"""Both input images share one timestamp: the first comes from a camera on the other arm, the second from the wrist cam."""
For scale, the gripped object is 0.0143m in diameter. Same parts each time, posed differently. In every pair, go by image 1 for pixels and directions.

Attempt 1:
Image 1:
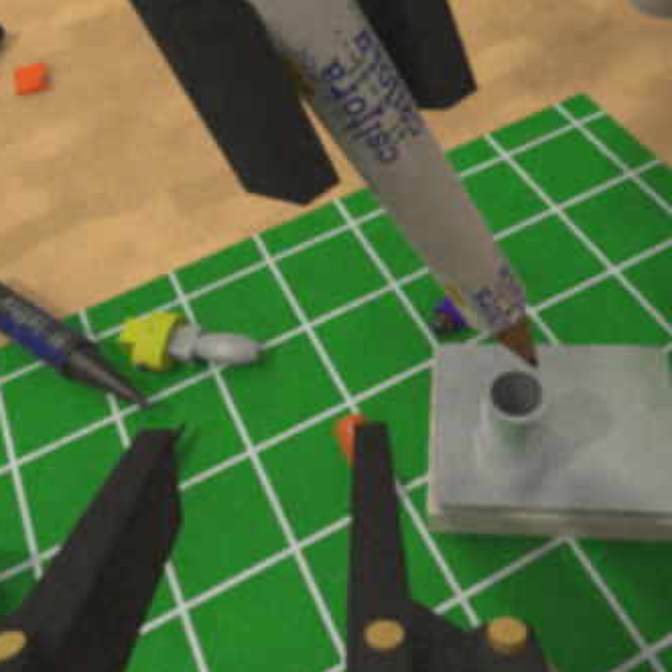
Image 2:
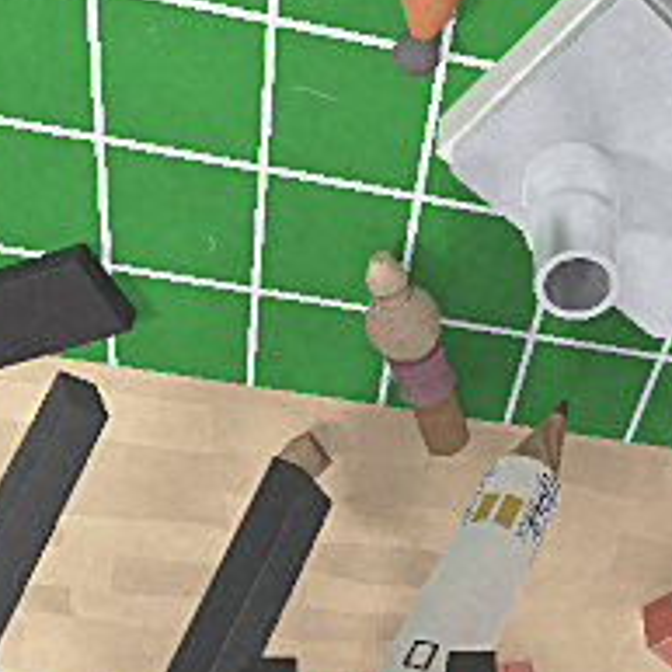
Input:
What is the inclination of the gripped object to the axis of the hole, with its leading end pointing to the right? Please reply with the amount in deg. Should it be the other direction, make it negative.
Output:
20
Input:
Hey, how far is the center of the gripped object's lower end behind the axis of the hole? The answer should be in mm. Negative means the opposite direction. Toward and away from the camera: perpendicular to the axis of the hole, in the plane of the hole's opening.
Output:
-8
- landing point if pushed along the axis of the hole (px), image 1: [528, 419]
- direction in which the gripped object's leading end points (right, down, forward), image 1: [0.44, 0.51, 0.74]

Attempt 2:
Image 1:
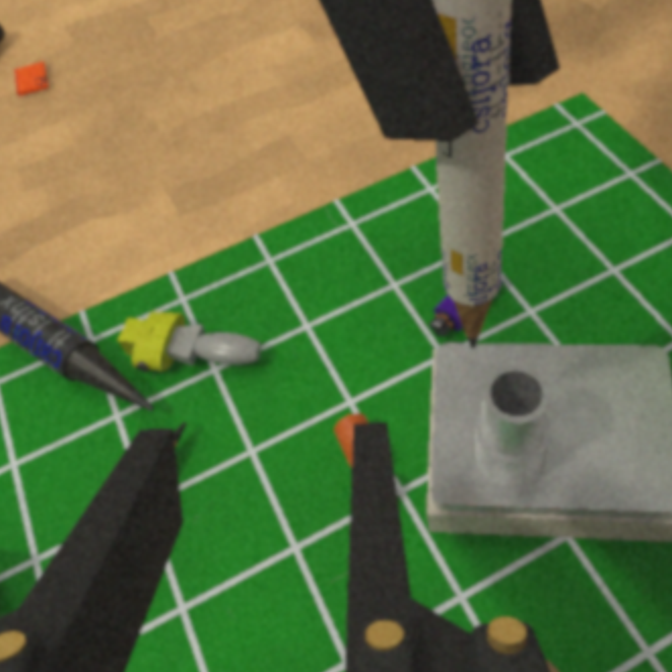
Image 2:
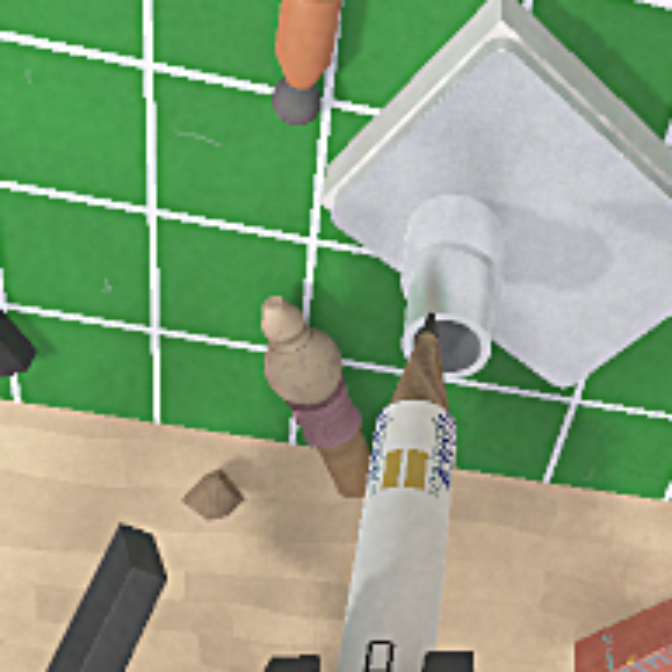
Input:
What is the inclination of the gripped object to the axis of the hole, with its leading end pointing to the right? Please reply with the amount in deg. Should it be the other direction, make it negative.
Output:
0
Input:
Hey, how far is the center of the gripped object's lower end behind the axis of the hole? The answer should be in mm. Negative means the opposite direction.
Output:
9
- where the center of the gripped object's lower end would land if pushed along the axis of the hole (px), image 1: [472, 362]
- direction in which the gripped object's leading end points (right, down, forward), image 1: [0.10, 0.59, 0.80]

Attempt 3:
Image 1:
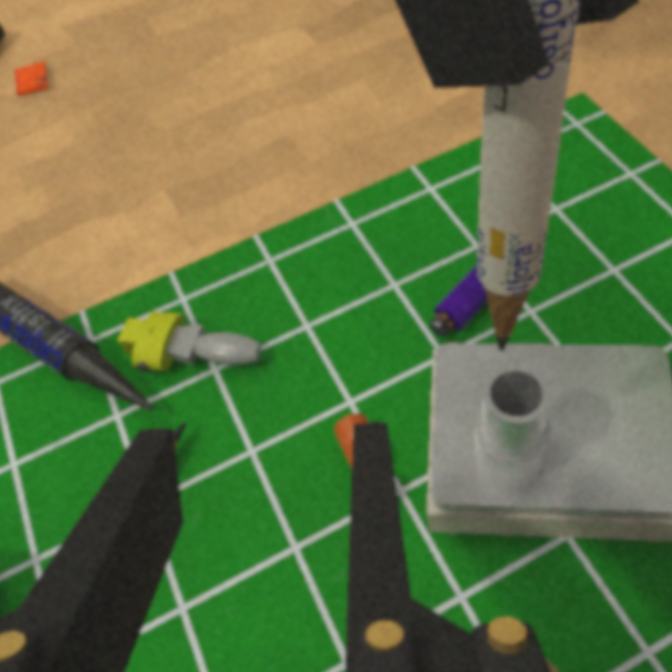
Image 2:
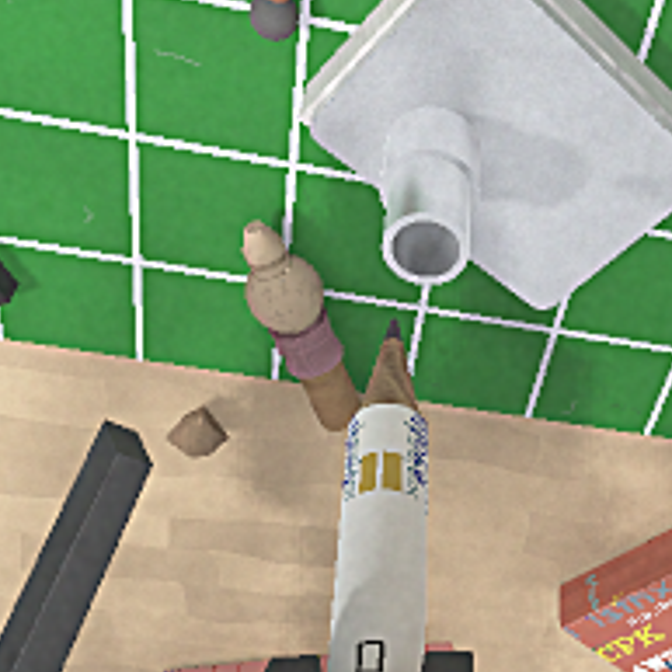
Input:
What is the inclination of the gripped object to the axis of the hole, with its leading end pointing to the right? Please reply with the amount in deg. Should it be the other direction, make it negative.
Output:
-1
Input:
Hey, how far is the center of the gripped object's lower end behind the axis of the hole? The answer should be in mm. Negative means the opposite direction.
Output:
-2
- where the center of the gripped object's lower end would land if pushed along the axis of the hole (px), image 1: [498, 399]
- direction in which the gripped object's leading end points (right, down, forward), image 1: [0.07, 0.62, 0.78]

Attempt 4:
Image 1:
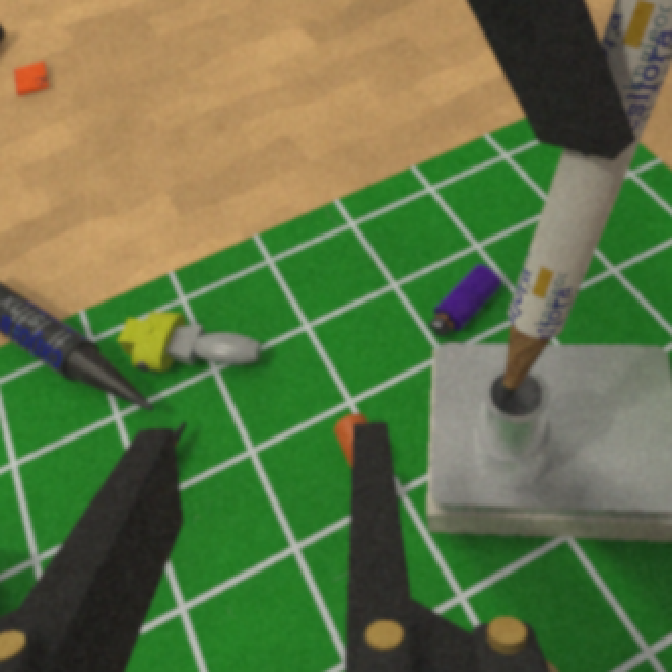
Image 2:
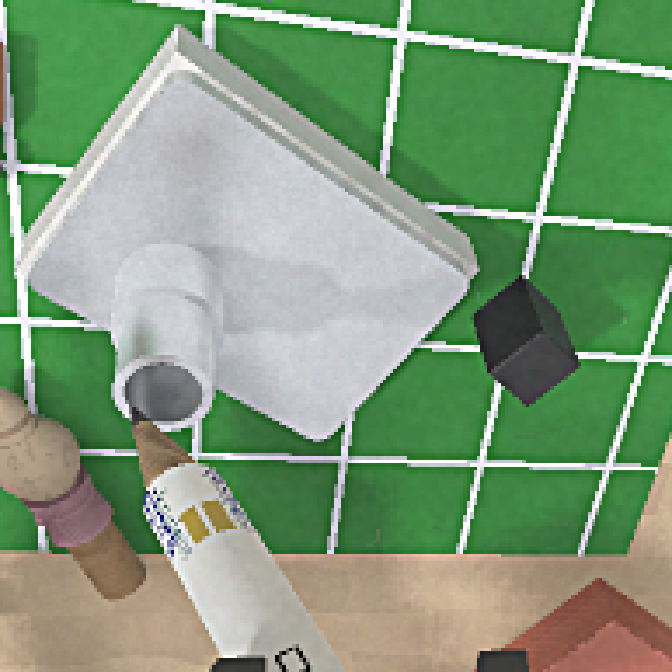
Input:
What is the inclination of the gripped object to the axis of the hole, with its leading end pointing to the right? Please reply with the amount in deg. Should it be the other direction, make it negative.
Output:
-12
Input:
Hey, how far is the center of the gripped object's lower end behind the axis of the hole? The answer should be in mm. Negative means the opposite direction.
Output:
-5
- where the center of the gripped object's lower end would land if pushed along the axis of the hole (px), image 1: [503, 407]
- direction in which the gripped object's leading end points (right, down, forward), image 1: [-0.16, 0.77, 0.61]
